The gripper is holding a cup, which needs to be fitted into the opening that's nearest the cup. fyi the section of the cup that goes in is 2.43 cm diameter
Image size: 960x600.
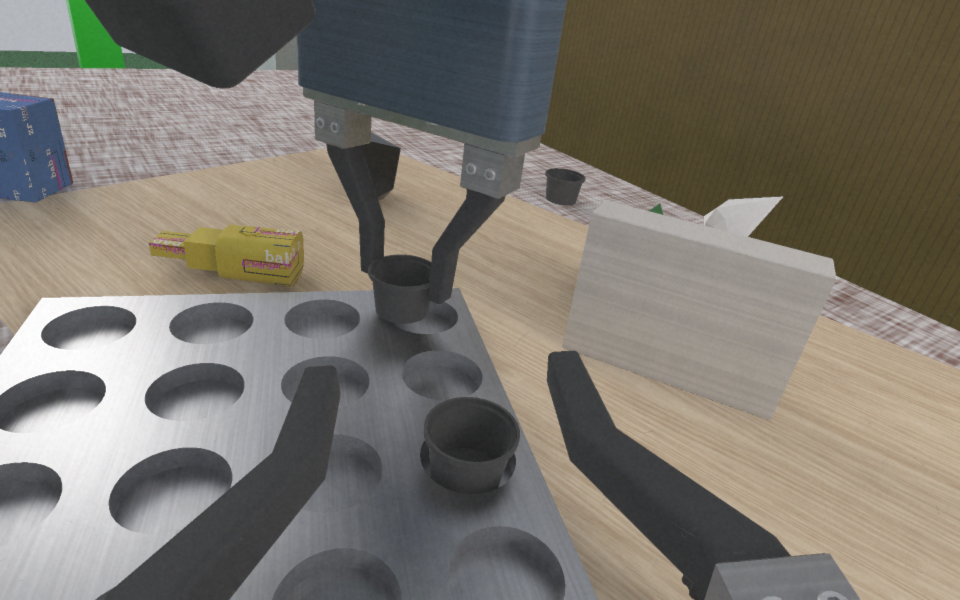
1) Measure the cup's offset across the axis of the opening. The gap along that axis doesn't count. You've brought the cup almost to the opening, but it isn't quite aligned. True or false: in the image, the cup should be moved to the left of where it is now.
False

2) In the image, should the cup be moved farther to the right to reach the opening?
Yes
